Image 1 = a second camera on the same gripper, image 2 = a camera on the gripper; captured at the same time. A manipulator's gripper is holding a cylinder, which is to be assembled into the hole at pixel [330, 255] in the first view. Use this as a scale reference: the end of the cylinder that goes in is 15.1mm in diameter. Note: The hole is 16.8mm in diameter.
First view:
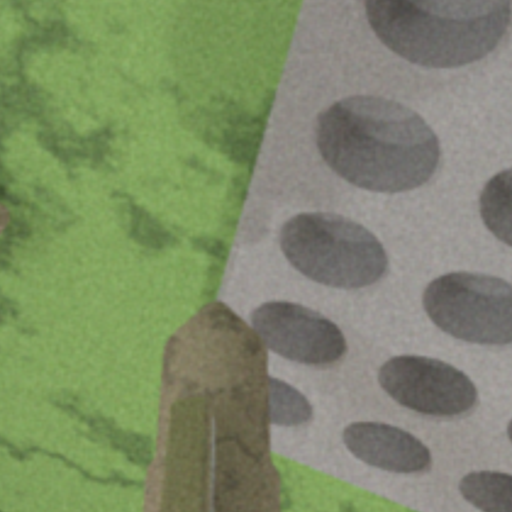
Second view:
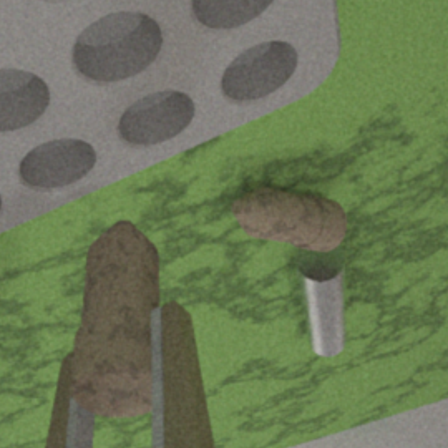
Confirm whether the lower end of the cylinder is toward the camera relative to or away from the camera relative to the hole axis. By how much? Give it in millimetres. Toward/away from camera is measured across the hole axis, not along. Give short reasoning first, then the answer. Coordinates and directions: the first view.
The first view: tip at (216, 310), hole at (330, 255)
The second view: tip at (124, 226), hole at (59, 166)
Let g be the gap along the axis, d the offset away from the first view's camera, and s the offset to the right in the first view
s ≈ -12.6 mm
In the first view it looks 13.9 mm out along the axis: 0.77 g + 0.64 d + 0.03 s = 13.9
In the second view it looks 10.3 mm across the axis (right is positive): 0.97 d - 0.25 s = 10.3
Solving: g = 12.4 mm, d = 7.4 mm
So: away, 7.4 mm

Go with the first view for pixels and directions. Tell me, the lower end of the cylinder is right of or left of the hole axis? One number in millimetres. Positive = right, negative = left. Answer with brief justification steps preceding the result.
Tip at (216, 310), hole at (330, 255)
Gap along the axis ≈ 12.5 mm
Pushed straight in, it lands at (243, 251)
Its miss has a component of 81.5 px left
Scale that way ≈ 6.48 px/mm
Offset = 81.5 / 6.48 = 12.6 mm
So: -12.6

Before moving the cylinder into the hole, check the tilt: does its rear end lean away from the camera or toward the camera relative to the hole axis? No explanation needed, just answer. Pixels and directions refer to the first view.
toward

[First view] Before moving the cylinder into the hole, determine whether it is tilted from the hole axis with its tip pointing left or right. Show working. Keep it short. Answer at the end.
Tip at (216, 310)
10 mm back along its center line: (215, 360)
If it were straight, that would be at (192, 362)
The difference has a component of 20.6 px right
At about 6.97 px/mm, that's 20.6 / 6.97 = 3.0 mm
Its rear end leans asin(3.0 / 10) = 17° that way, so its tip points left
So: left
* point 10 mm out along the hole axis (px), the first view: (311, 304)
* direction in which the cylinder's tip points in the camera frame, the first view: [0.00, -0.68, 0.74]
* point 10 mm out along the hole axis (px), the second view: (69, 203)
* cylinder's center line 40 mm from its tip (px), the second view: (118, 387)
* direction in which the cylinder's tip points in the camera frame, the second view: [0.00, -0.68, 0.74]
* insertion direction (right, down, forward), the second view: [-0.28, -0.79, 0.54]
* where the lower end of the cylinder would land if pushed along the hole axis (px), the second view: (109, 181)

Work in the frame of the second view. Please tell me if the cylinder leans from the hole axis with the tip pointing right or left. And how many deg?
right, 14°

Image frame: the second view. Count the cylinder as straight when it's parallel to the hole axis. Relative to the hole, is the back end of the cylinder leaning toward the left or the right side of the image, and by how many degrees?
Toward the left side, 14 degrees
